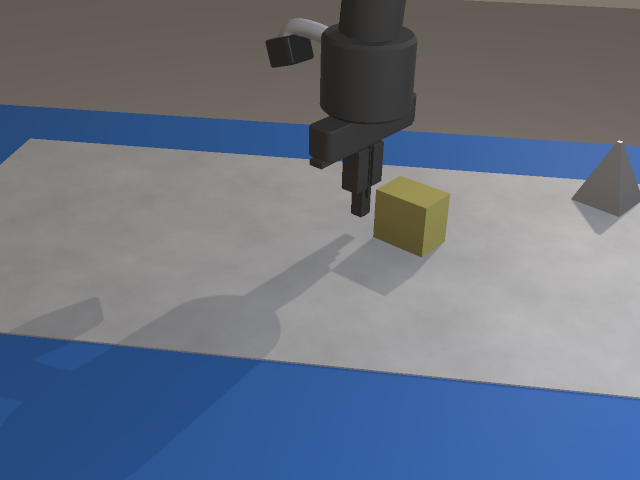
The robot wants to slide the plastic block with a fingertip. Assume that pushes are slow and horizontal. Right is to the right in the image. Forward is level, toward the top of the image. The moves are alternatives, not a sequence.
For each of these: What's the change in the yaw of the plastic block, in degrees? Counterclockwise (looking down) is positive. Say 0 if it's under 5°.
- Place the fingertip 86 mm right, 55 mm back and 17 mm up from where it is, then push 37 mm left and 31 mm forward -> 0
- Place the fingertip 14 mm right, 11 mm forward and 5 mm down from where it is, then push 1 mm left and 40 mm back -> 23
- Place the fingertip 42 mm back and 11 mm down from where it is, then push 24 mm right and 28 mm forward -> -34
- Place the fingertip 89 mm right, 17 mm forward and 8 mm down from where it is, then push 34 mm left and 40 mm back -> -40
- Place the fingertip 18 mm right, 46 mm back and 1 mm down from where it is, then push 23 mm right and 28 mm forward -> 0
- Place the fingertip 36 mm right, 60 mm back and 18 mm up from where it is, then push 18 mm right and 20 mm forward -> 21
